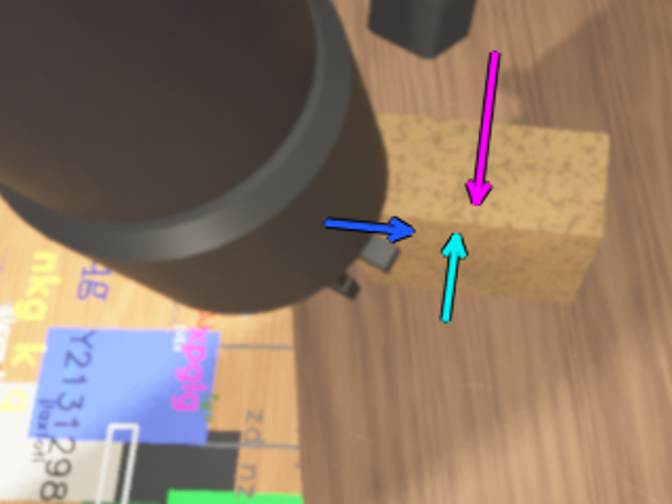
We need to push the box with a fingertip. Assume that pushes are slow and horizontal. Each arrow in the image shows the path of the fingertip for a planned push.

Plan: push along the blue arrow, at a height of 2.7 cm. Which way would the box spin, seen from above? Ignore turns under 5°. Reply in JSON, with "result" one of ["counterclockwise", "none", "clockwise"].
{"result": "none"}
